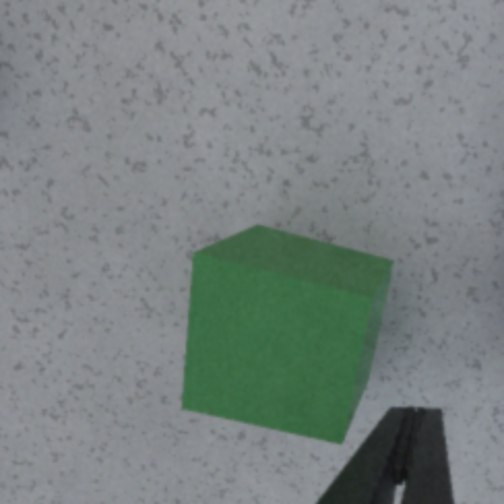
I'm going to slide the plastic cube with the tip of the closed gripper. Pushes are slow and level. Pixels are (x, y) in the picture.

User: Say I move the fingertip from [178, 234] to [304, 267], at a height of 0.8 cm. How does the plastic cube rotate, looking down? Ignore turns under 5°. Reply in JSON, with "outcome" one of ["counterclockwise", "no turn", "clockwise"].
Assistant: {"outcome": "clockwise"}

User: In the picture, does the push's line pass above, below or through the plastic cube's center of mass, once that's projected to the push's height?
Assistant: Above it

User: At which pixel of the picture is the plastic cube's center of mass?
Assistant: [297, 328]

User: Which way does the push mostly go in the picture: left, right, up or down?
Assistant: right
